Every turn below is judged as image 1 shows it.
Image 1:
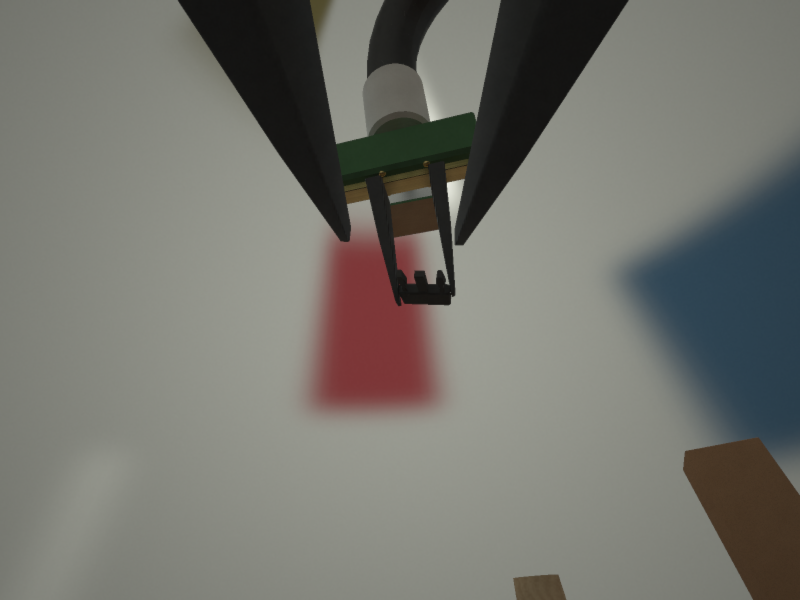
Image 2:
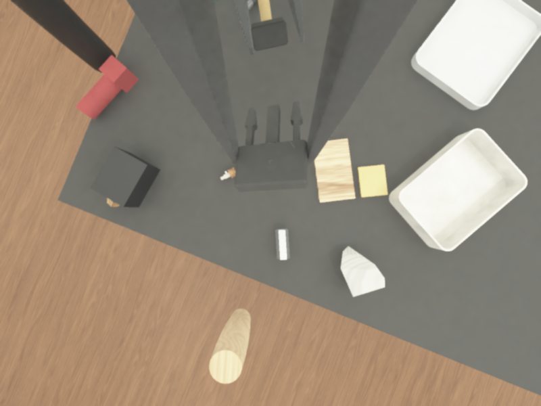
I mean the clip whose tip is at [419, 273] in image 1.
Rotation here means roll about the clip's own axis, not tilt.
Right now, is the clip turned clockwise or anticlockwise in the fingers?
clockwise

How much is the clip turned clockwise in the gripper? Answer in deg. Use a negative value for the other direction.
12
